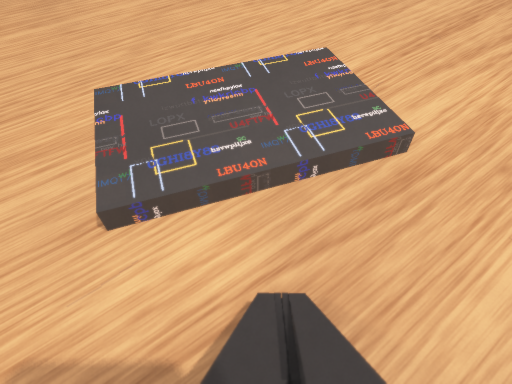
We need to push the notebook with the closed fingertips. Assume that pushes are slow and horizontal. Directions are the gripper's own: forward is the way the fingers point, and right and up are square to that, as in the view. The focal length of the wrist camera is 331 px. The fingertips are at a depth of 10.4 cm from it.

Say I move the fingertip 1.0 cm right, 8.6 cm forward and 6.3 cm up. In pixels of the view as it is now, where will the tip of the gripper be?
(293, 107)

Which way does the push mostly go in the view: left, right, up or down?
up

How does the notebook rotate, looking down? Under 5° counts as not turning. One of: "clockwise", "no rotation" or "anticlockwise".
anticlockwise

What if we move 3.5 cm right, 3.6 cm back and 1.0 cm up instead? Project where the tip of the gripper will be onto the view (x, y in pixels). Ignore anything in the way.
(467, 362)
